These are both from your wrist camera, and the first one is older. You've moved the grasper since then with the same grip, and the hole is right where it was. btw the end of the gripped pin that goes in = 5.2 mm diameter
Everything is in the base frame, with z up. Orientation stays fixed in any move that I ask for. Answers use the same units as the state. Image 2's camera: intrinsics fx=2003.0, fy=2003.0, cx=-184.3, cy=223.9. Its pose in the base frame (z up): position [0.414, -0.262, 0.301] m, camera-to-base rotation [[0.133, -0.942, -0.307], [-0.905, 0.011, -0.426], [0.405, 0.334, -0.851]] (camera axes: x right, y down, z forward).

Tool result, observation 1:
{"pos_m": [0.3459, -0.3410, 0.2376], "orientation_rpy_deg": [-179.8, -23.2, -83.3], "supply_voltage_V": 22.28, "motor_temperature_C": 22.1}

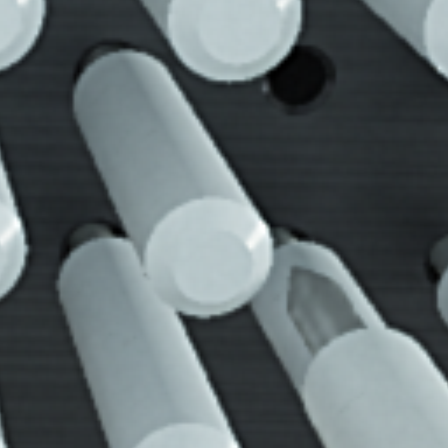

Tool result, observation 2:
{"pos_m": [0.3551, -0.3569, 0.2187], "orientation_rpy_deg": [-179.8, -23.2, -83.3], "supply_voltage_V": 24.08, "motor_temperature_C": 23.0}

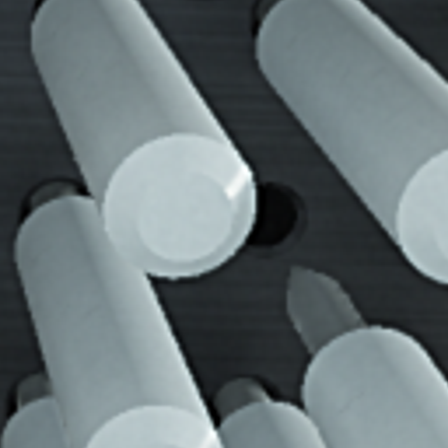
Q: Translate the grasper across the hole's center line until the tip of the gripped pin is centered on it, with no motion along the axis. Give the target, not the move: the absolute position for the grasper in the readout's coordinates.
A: [0.3557, -0.3567, 0.2187]

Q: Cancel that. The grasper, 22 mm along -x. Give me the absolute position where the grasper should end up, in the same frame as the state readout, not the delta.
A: [0.3331, -0.3569, 0.2187]

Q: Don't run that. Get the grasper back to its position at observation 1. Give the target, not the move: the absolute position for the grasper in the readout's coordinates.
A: [0.3459, -0.3410, 0.2376]
